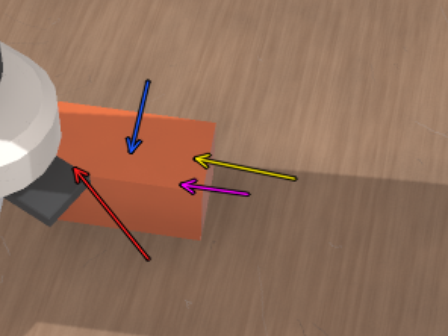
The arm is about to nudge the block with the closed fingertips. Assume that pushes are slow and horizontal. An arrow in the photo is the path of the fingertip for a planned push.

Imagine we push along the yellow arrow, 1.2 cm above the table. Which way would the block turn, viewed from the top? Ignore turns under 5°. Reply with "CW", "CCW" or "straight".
CCW
